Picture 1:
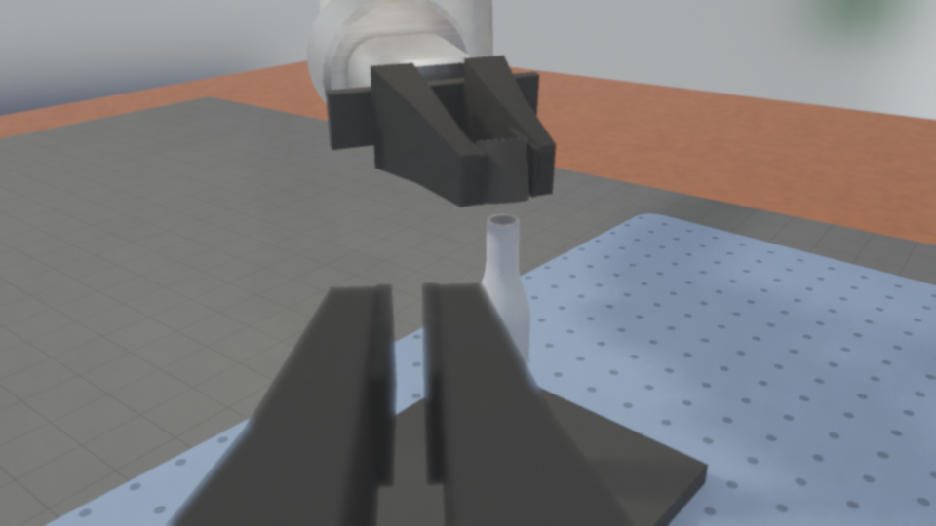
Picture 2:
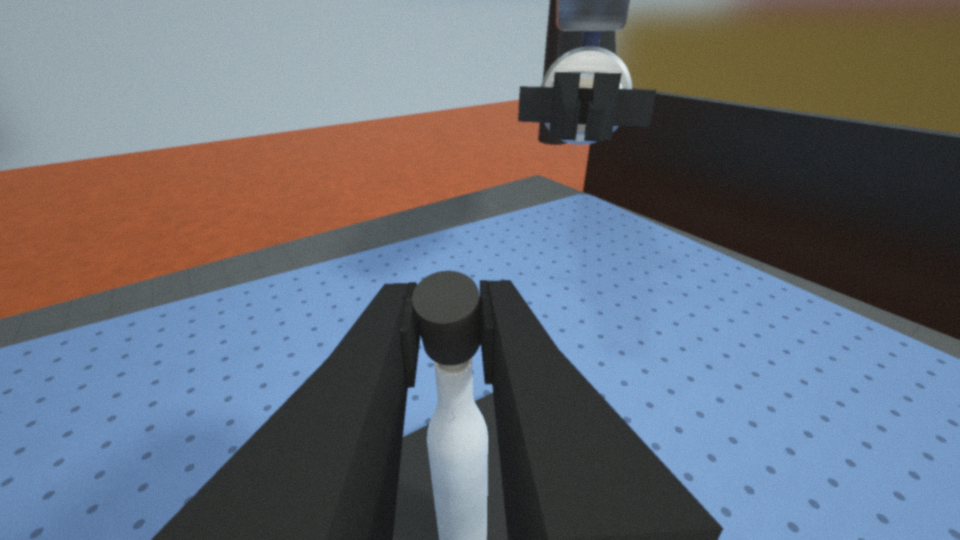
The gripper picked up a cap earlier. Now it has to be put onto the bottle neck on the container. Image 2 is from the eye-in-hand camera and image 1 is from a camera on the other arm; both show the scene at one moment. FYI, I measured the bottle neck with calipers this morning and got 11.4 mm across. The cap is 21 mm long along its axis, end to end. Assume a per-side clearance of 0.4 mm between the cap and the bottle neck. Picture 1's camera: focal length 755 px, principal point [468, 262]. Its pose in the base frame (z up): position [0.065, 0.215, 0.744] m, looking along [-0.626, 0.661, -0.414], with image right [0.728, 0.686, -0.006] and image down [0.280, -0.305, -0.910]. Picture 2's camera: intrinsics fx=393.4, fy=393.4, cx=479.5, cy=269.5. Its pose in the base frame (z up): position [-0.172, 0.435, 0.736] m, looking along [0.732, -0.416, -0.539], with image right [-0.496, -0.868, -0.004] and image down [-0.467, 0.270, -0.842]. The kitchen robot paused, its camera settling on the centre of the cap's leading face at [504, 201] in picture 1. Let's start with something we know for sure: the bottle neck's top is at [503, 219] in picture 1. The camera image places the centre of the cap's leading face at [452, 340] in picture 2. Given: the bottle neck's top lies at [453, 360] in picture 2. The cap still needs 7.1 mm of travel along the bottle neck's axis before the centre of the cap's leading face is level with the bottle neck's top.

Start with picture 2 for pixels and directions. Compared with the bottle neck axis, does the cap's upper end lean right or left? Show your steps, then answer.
Bottom at [452, 340]
20 mm back along its center line: [446, 297]
If it were straight, that would be at [448, 283]
The difference has a component of 3.6 px left
At about 3.87 px/mm, that's 3.6 / 3.87 = 0.9 mm
Its upper end leans asin(0.9 / 20) = 3° that way, so its bottom points right
Final answer: Left

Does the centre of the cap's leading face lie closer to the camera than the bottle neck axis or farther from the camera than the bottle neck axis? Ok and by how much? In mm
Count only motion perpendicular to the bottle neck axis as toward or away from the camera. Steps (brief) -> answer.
Picture 2: bottom at [452, 340], bottle neck at [453, 360]
Picture 1: bottom at [504, 201], bottle neck at [503, 219]
Let g be the gap along the axis, d the offset away from picture 2's camera, and s the offset to the right in picture 2
s ≈ 0.0 mm
In picture 2 it looks 5.7 mm out along the axis: 0.7 g + 0.71 d = 5.7
In picture 1 it looks 6.3 mm out along the axis: 0.93 g - 0.33 d - 0.15 s = 6.3
Solving: g = 7.1 mm, d = 1.0 mm
Final answer: Farther, 1.0 mm

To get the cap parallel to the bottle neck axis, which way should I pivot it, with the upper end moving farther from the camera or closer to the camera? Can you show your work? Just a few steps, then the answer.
Bottom at [452, 340]
20 mm back along its center line: [446, 297]
If it were straight, that would be at [448, 283]
The difference has a component of 11.8 px closer to the camera
At about 2.24 px/mm, that's 11.8 / 2.24 = 5.3 mm
Its upper end leans asin(5.3 / 20) = 15° that way, so its bottom points farther from the camera
Final answer: Farther

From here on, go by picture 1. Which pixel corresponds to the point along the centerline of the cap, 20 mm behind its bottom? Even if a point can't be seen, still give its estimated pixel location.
[501, 142]

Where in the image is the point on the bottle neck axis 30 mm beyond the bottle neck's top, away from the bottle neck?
[504, 135]

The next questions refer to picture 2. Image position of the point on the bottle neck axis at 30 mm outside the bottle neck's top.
[448, 276]

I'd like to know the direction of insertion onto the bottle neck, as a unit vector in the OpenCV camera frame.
[0.00, 0.84, 0.54]

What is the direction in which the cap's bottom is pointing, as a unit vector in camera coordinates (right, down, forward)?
[0.02, 0.67, 0.74]

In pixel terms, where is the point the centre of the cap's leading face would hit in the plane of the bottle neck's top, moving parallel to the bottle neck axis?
[453, 357]

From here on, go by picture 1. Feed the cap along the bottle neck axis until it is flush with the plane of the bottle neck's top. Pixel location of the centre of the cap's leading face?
[504, 220]
